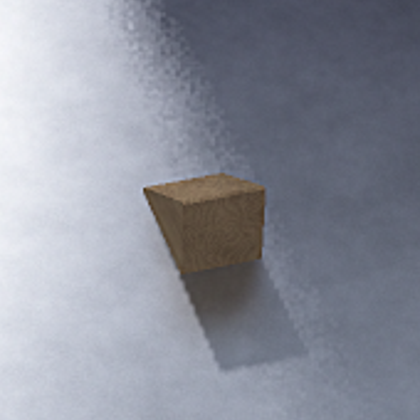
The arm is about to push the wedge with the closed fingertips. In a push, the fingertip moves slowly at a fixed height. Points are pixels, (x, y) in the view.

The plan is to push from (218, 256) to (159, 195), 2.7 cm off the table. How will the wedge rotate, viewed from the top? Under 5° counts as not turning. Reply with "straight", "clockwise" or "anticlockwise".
clockwise
